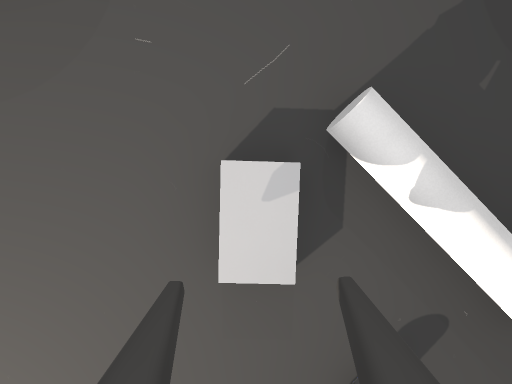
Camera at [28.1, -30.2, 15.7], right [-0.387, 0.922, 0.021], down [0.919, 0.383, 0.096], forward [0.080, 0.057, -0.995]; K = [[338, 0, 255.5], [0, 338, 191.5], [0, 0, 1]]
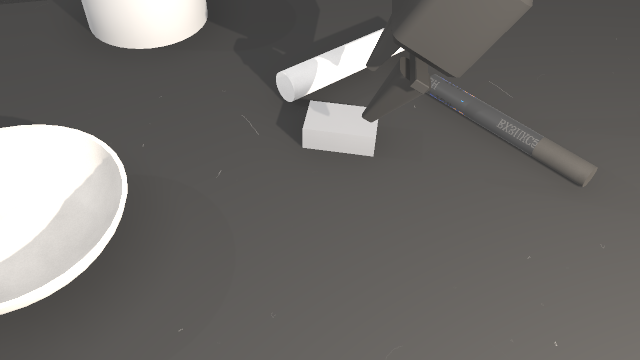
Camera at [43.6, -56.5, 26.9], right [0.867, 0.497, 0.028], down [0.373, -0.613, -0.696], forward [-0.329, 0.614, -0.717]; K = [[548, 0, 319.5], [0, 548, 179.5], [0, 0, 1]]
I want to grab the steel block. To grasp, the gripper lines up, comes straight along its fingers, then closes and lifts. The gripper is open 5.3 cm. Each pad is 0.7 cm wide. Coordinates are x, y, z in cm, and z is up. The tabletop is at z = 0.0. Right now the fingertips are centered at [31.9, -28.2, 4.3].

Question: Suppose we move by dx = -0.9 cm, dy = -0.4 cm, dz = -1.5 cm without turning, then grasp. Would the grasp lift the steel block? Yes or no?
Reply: No
